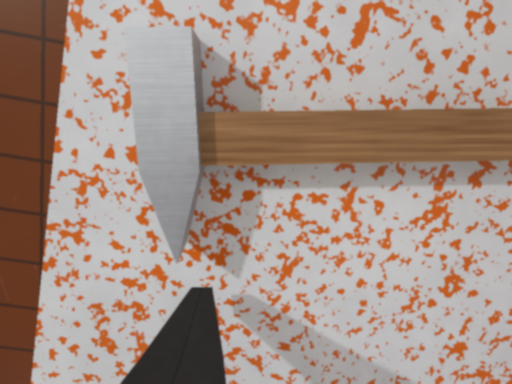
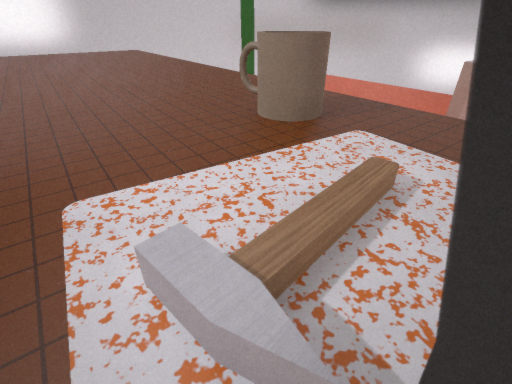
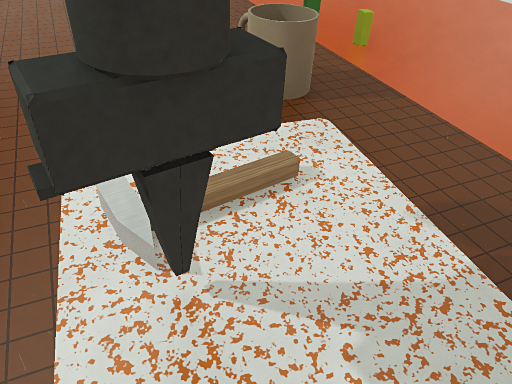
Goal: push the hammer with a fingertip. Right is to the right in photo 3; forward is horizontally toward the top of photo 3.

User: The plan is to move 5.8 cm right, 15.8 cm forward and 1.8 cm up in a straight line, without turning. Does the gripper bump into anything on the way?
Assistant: No.
